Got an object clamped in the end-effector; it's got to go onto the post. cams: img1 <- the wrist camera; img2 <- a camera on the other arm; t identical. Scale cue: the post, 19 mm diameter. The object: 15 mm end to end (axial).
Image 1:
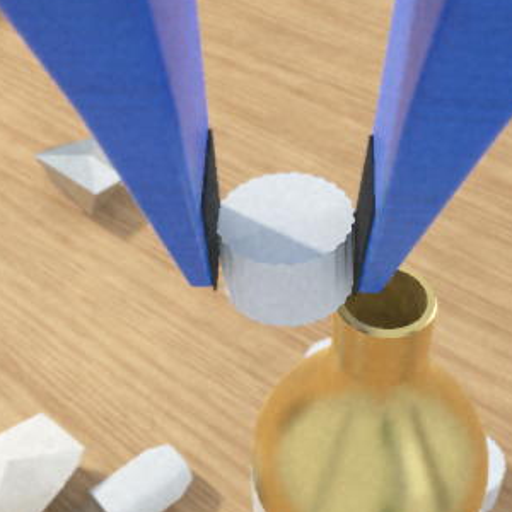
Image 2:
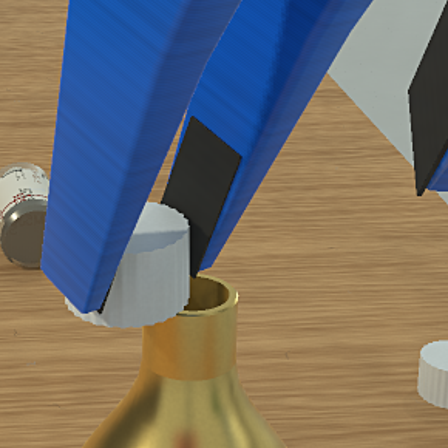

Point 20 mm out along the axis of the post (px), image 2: (192, 199)
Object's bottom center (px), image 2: (126, 296)

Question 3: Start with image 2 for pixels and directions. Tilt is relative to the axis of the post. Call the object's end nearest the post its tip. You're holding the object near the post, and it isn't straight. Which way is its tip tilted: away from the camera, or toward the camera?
away
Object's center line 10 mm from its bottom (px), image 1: (286, 236)
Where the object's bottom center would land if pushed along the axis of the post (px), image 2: (126, 321)
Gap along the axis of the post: 5 mm
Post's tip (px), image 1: (385, 297)
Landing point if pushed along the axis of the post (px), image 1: (289, 297)
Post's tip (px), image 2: (190, 292)

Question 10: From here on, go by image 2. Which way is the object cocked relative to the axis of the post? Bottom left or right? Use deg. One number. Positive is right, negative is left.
1.5

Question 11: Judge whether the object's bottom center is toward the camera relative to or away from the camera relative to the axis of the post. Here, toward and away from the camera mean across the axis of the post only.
Toward
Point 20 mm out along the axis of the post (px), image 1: (393, 214)

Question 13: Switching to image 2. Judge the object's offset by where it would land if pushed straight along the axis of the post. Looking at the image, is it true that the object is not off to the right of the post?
Yes
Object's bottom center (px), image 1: (289, 277)
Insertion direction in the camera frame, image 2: [-0.01, 0.96, 0.28]
